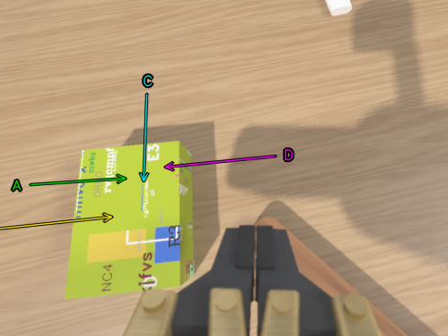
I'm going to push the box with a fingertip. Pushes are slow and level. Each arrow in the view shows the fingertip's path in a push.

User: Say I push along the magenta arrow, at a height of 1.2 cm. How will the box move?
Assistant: It slides, and turns counterclockwise by about 25° (seen from above).
